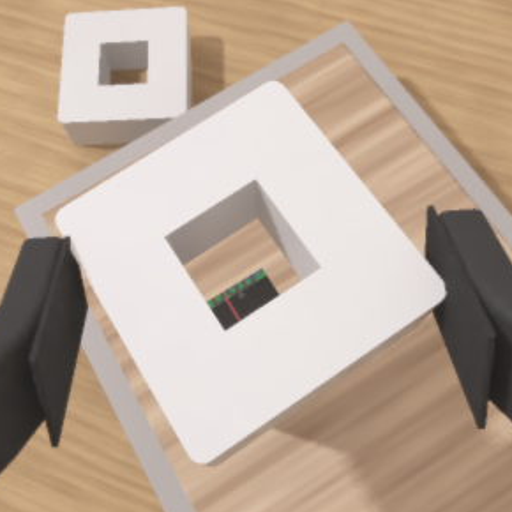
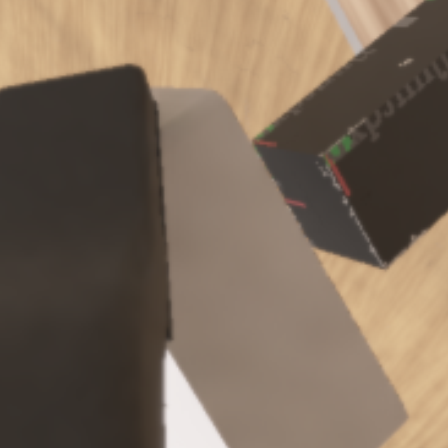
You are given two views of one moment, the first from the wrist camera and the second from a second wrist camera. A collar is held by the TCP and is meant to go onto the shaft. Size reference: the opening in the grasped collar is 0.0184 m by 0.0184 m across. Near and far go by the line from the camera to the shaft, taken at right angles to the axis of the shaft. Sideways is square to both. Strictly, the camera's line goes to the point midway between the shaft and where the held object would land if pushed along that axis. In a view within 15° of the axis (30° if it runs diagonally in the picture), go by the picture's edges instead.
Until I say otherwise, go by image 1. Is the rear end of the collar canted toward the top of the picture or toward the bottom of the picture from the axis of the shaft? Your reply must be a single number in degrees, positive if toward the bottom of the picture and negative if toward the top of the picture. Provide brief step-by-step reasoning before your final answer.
Leading end at [244, 283]
20 mm back along its center line: [241, 253]
If it were straight, that would be at [241, 254]
The difference has a component of 1.1 px toward the top of the picture
At about 5.99 px/mm, that's 1.1 / 5.99 = 0.2 mm
Its rear end leans asin(0.2 / 20) = 1° that way, so its leading end points toward the bottom of the picture
So: -1
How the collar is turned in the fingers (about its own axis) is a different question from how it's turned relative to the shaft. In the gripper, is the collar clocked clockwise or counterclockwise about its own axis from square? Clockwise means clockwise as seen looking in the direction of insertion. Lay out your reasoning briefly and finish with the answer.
Across its leading end, its midline runs from [138, 353] to [345, 216]
Square in the fingers, that would run from [121, 290] to [371, 275]
So it's rolled about 30° counterclockwise
So: counterclockwise
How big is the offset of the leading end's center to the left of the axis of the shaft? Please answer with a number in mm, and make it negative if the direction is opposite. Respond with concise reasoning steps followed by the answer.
Leading end at [244, 283], shaft at [248, 328]
Gap along the axis ≈ 11.3 mm
Pushed straight on, it lands at [246, 296]
Its miss has a component of 1.1 px left
Scale that way ≈ 5.04 px/mm
Offset = 1.1 / 5.04 = 0.2 mm
So: 0.2
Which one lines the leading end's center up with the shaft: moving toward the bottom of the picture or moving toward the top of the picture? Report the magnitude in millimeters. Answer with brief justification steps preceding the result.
Leading end at [244, 283], shaft at [248, 328]
Gap along the axis ≈ 11.3 mm
Pushed straight on, it lands at [246, 296]
Its miss has a component of 32.1 px toward the top of the picture
Scale that way ≈ 5.09 px/mm
Offset = 32.1 / 5.09 = 6.3 mm
So: down, 6.3 mm
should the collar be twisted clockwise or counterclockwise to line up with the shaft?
clockwise
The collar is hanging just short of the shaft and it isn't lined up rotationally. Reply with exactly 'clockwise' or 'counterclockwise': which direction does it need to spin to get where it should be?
clockwise
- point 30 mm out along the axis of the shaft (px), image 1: [244, 294]
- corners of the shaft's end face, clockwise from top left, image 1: [187, 313], [262, 267], [311, 344], [234, 393]
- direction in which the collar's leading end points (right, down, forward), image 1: [0.11, 0.44, 0.89]
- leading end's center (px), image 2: [220, 230]
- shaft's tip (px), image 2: [313, 203]
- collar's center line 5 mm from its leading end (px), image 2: [193, 252]
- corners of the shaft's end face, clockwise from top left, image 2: [246, 143], [322, 156], [385, 270], [304, 245]
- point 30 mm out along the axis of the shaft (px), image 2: [145, 349]
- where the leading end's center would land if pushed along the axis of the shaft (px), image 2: [279, 180]
